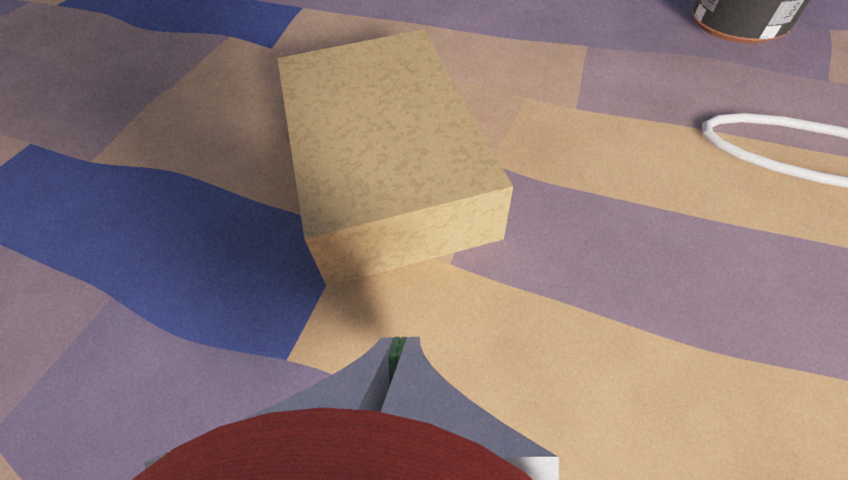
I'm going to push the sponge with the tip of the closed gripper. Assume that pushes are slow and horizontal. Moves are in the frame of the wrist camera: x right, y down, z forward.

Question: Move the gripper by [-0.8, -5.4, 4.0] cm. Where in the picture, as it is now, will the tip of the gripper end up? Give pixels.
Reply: [385, 191]

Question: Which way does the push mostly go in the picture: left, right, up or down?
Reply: up

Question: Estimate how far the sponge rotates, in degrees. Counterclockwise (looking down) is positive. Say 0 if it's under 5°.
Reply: 0
